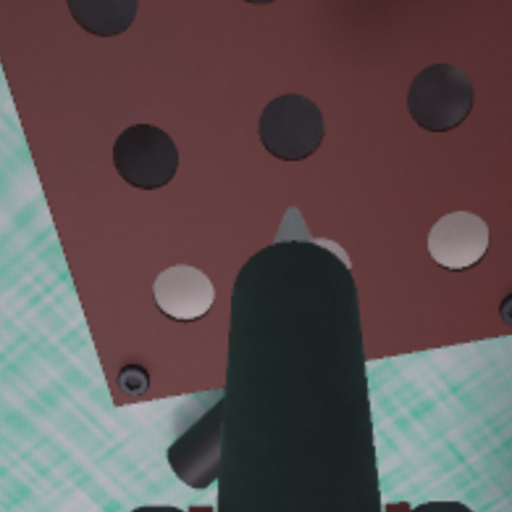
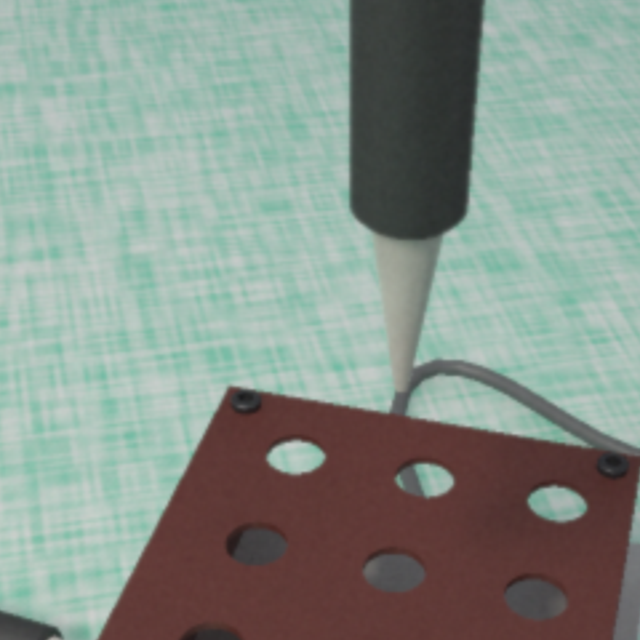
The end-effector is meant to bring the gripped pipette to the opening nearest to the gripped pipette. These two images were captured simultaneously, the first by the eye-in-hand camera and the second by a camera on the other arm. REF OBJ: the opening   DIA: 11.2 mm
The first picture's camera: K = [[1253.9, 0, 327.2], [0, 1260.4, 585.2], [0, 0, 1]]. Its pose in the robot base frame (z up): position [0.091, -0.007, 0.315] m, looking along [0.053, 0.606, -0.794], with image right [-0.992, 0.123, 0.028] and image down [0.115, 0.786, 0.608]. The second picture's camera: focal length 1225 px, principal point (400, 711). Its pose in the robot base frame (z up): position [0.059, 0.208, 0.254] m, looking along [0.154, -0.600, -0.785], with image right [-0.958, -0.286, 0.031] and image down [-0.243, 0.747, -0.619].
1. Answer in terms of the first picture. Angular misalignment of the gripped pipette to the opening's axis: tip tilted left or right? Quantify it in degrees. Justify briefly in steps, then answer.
Tip at (292, 214)
50 mm back along its center line: (296, 380)
If it were straight, that would be at (295, 381)
The difference has a component of 0.9 px right
At about 8.92 px/mm, that's 0.9 / 8.92 = 0.1 mm
Its back end leans asin(0.1 / 50) = 0° that way
Final answer: 0°

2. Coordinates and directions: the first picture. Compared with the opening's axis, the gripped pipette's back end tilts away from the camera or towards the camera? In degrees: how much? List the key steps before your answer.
If it were straight, the gripped pipette would be seen about 21° from end-on
It's seen about 21° from end-on
Its back end leans 21 - 21 = 0°
Final answer: 0°

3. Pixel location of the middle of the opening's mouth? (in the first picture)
(291, 128)

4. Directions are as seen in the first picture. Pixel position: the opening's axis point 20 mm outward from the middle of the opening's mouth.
(292, 169)

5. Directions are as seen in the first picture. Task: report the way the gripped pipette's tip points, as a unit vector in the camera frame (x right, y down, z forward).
[-0.03, -0.61, 0.79]

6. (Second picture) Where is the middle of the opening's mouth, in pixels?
(394, 569)

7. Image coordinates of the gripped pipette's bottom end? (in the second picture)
(401, 387)

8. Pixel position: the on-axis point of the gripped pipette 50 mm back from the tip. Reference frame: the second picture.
(415, 41)

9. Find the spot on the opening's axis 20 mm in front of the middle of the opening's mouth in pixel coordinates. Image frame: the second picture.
(397, 482)

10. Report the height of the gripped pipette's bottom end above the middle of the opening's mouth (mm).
38.7 mm

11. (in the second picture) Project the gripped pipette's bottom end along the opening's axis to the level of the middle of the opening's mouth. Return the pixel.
(394, 569)

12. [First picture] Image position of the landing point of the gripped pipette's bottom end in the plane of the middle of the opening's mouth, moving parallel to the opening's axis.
(291, 127)
